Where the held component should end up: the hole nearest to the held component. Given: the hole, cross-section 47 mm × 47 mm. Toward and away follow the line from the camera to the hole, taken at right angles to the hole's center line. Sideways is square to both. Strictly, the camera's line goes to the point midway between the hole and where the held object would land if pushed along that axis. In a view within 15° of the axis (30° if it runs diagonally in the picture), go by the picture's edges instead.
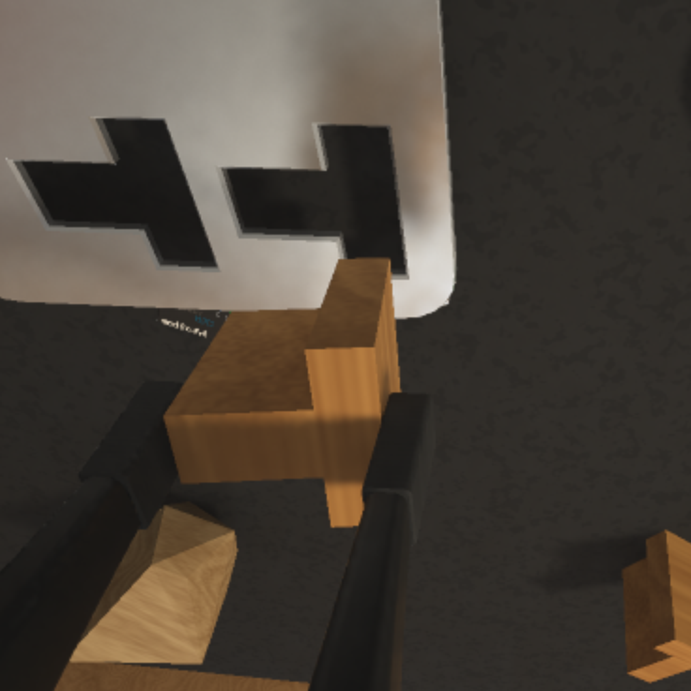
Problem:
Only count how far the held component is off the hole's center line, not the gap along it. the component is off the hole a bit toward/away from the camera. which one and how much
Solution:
away, 14 mm

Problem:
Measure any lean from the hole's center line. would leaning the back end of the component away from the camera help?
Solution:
yes

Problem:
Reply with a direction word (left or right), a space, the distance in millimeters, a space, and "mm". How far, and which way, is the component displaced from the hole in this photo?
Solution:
right 12 mm

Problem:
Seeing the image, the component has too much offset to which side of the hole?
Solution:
The right

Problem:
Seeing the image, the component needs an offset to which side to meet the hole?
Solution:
The left
